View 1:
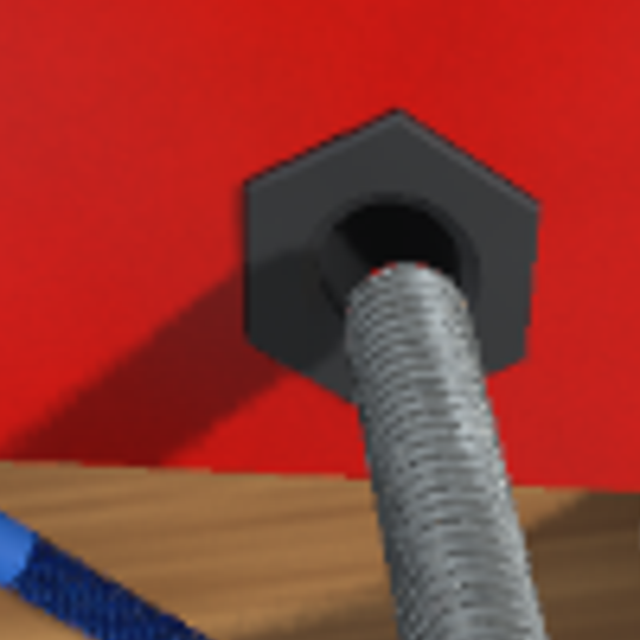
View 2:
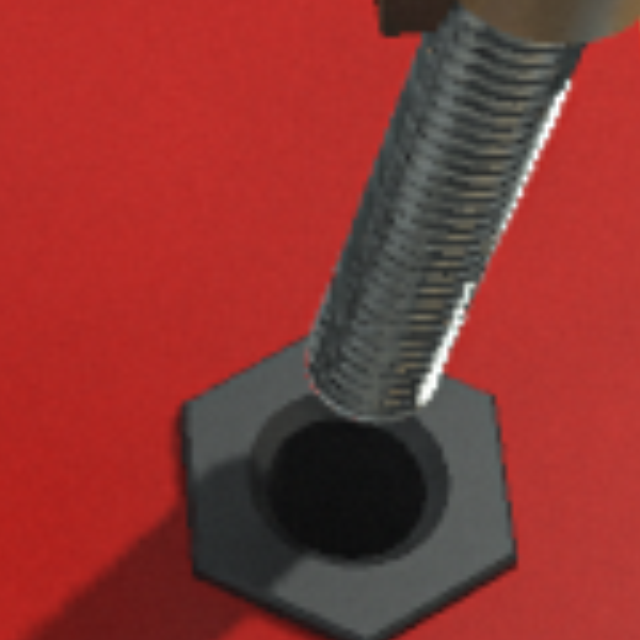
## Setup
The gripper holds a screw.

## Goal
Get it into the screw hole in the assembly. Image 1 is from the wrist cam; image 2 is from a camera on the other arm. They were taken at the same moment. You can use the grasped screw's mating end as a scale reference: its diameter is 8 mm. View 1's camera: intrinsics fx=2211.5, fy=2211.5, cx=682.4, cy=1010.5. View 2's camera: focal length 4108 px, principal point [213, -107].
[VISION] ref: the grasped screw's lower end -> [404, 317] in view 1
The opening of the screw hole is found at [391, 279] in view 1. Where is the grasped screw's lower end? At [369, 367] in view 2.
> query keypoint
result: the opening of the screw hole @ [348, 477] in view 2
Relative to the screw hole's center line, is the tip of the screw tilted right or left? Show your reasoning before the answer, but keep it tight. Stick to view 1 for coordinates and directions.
Tip at [404, 317]
30 mm back along its center line: [469, 621]
If it were straight, that would be at [430, 594]
The difference has a component of 37.1 px right
At about 18.59 px/mm, that's 37.1 / 18.59 = 2.0 mm
Its rear end leans asin(2.0 / 30) = 4° that way, so its tip points left
=> Left
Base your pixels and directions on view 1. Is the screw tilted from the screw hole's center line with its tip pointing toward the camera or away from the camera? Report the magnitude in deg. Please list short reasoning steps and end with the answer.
If it were straight, the screw would be seen about 28° from end-on
It's seen about 32° from end-on
Its rear end leans 32 - 28 = 4° away from the camera, so its tip points toward the camera
=> Toward, 4°
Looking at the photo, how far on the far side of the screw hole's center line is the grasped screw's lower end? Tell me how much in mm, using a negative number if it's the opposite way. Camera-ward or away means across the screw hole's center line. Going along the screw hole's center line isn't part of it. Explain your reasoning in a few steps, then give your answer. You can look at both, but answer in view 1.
View 1: tip at [404, 317], screw hole at [391, 279]
View 2: tip at [369, 367], screw hole at [348, 477]
Let g be the gap along the axis, d the offset away from view 1's camera, and s the offset to the right in view 1
s ≈ 0.7 mm
In view 1 it looks 2.3 mm out along the axis: 0.46 g + 0.89 d = 2.3
In view 2 it looks 6.4 mm out along the axis: 0.51 g - 0.79 d + 0.35 s = 6.4
Solving: g = 8.9 mm, d = -2.0 mm
=> -2.0
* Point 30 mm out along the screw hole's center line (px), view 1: [412, 532]
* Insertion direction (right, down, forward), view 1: [-0.13, -0.71, 0.69]
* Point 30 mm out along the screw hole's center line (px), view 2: [411, 193]
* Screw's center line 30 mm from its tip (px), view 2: [482, 91]
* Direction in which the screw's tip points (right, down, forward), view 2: [-0.16, 0.57, 0.81]
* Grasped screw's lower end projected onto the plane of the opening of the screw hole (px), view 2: [351, 446]
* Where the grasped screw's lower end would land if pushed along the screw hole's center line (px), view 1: [398, 250]
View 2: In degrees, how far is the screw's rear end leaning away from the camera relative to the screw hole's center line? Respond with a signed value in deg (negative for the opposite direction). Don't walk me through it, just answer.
-2
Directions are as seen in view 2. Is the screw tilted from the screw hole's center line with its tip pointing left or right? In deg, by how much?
Left, 5°
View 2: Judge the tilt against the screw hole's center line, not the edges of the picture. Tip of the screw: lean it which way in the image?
Right
